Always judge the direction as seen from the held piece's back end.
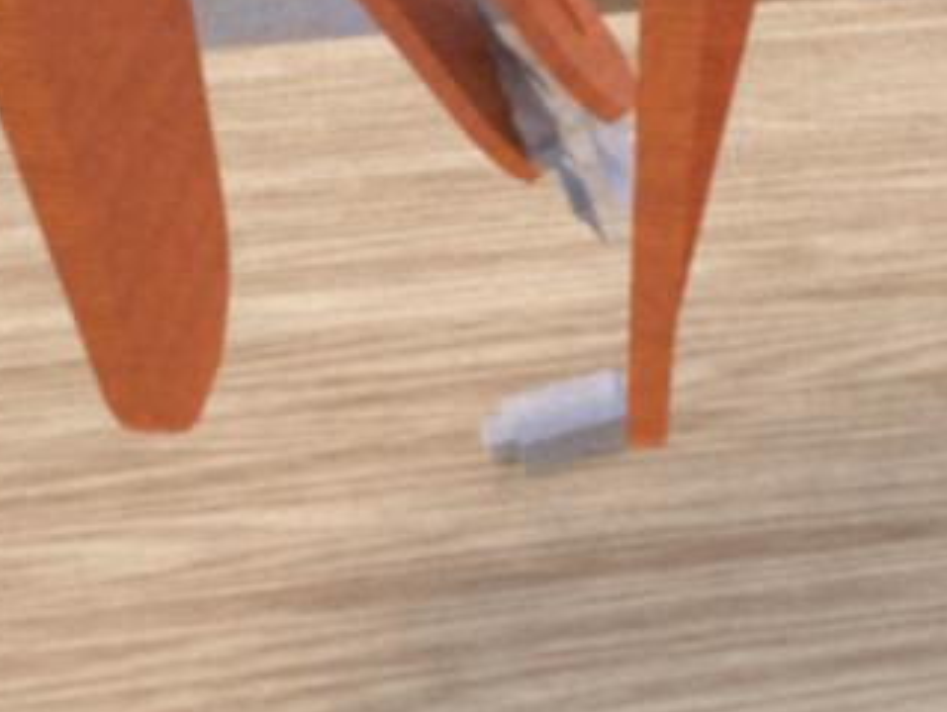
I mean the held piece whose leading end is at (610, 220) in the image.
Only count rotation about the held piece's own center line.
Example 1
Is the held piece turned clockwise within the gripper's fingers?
no
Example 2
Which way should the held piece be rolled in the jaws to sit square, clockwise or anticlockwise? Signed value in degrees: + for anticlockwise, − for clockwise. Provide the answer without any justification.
-7
